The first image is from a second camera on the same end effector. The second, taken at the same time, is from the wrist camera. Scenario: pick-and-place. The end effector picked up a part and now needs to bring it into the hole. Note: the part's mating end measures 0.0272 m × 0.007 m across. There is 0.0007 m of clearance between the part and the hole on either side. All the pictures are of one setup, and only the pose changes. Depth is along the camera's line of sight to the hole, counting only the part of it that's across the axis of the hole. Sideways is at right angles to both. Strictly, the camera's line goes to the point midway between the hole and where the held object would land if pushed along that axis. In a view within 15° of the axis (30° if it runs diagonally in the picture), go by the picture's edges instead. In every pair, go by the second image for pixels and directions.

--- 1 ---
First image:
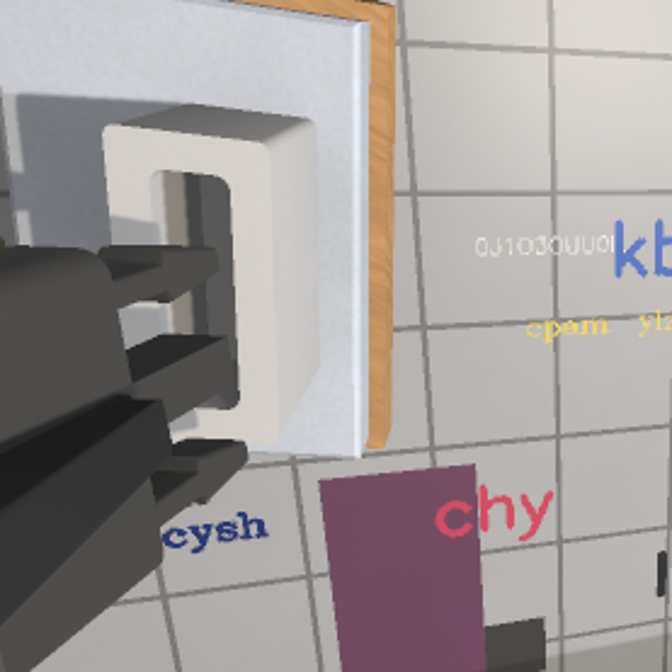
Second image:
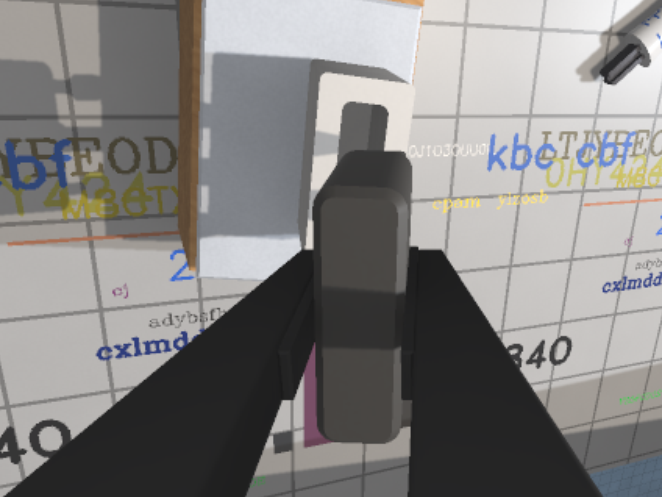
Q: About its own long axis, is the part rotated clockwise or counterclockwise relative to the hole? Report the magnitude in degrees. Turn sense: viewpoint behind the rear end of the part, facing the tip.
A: counterclockwise, 6 deg
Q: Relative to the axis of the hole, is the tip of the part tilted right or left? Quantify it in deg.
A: right, 11 deg
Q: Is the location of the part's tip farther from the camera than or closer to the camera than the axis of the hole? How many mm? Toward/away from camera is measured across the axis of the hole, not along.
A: farther, 4.9 mm
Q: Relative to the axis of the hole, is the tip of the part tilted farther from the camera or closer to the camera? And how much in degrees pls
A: farther, 7 deg
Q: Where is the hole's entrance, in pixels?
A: (357, 182)

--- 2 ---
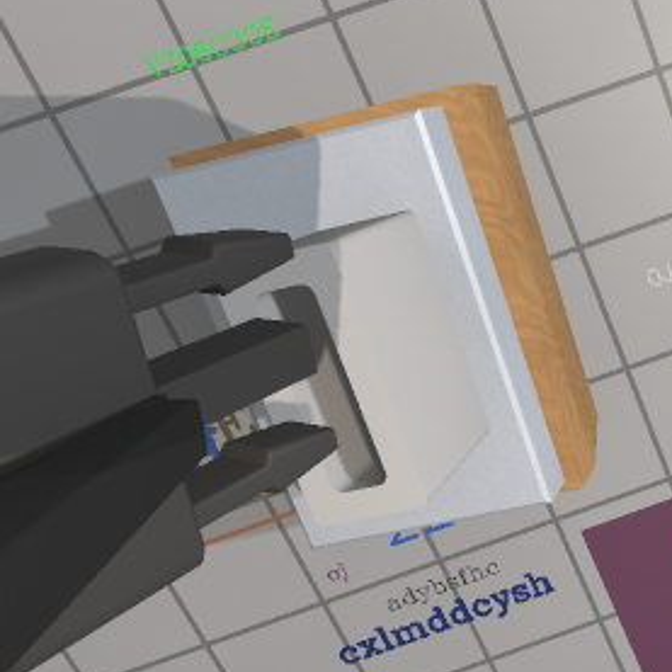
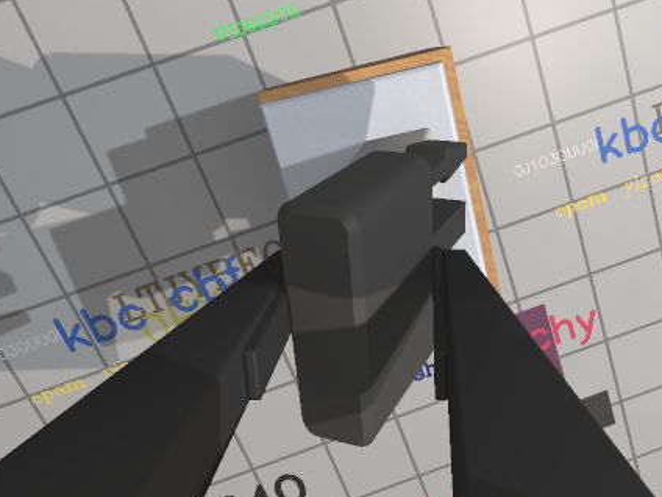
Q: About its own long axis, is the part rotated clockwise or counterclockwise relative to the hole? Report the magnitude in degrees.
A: clockwise, 13 deg
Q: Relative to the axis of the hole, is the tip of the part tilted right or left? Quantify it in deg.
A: right, 17 deg
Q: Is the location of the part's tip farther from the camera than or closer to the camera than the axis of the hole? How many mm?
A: closer, 14.0 mm
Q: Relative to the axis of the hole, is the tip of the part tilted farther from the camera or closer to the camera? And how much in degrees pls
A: closer, 8 deg
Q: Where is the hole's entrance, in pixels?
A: (405, 245)

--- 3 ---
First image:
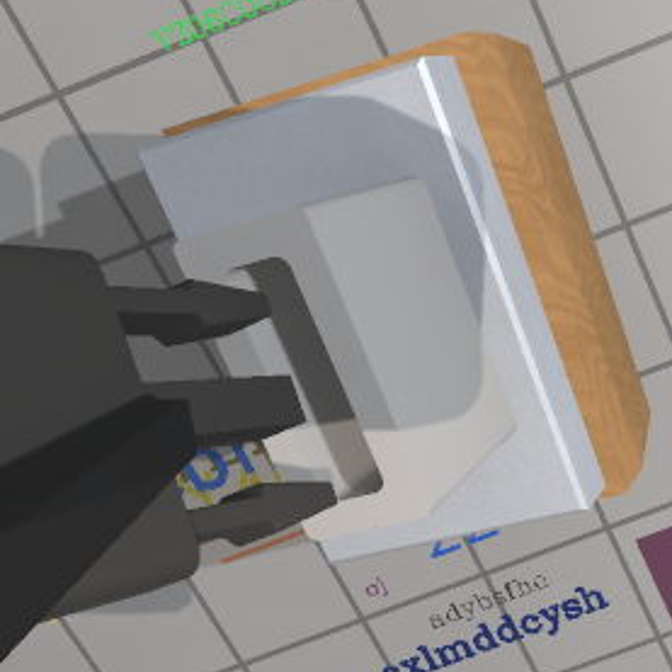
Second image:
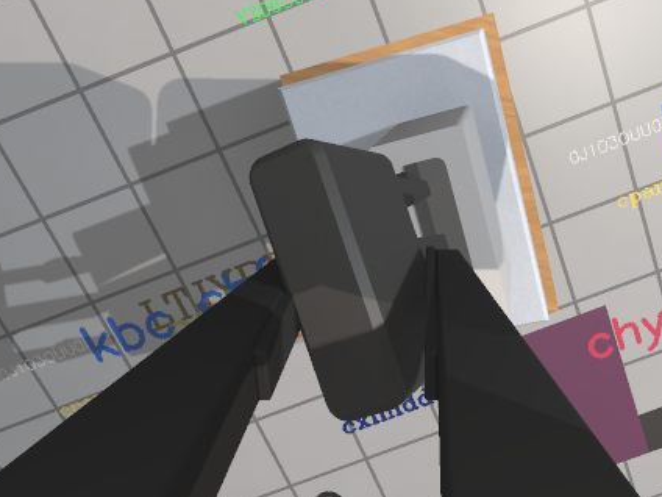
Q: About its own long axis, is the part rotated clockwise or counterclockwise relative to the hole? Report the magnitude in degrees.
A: counterclockwise, 7 deg
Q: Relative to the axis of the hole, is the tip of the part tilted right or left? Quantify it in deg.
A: right, 14 deg
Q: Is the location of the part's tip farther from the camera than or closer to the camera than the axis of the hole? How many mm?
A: farther, 1.8 mm
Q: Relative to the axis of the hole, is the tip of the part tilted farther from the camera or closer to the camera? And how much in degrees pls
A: farther, 11 deg
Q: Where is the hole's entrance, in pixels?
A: (441, 240)

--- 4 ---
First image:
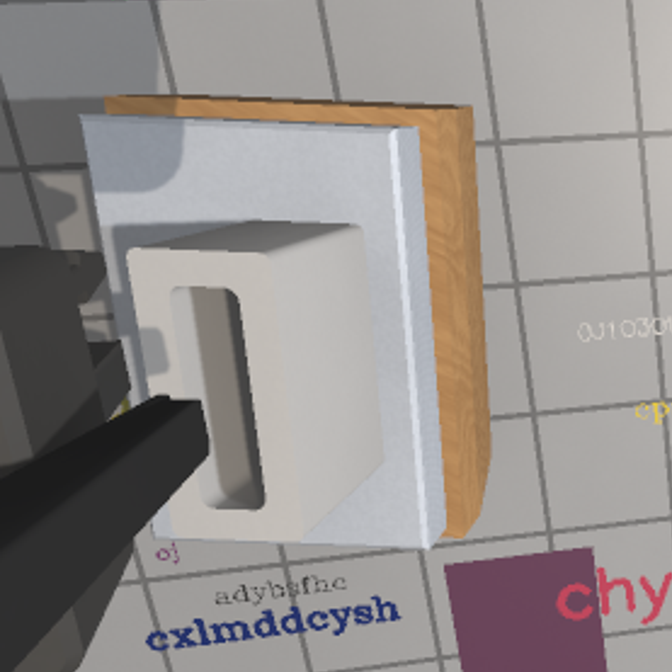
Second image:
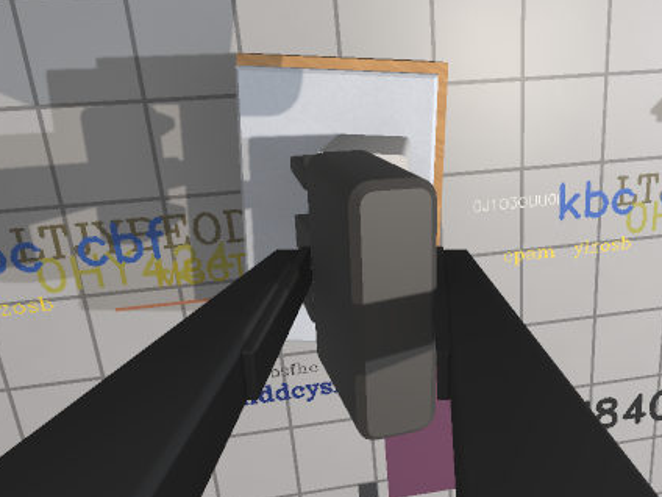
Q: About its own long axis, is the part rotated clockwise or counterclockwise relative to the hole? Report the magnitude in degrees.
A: counterclockwise, 2 deg
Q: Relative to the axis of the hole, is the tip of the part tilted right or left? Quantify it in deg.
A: left, 19 deg
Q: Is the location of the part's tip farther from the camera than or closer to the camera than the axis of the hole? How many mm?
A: closer, 4.3 mm
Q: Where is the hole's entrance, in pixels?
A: (360, 251)

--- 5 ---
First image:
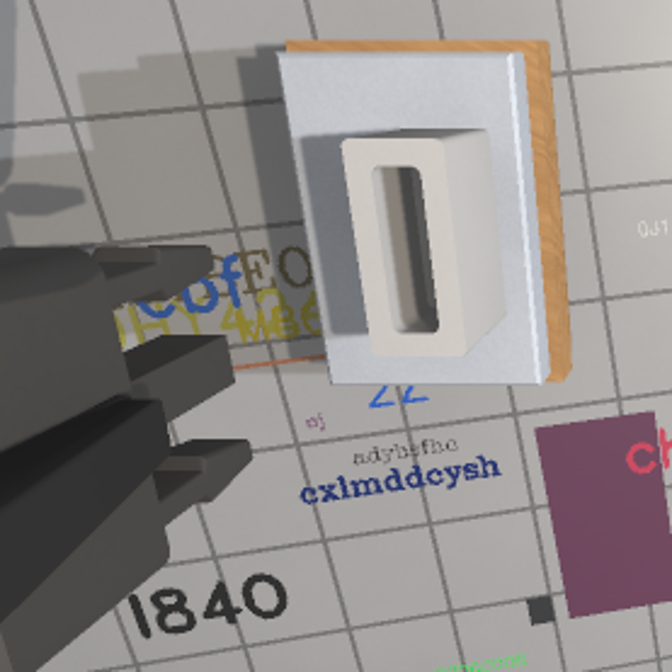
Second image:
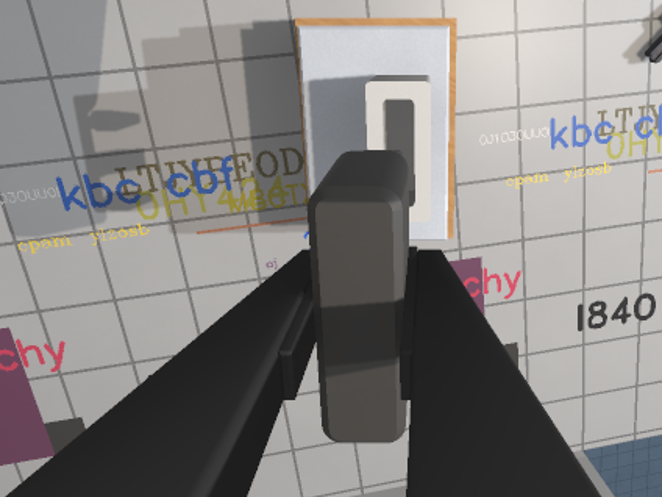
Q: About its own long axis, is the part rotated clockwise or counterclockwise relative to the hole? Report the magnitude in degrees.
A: 0 deg
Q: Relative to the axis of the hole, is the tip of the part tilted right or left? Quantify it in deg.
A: 0 deg
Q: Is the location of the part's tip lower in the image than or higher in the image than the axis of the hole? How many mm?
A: 0.0 mm
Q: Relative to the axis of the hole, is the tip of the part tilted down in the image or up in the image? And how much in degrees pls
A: 0 deg
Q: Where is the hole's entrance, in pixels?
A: (399, 154)
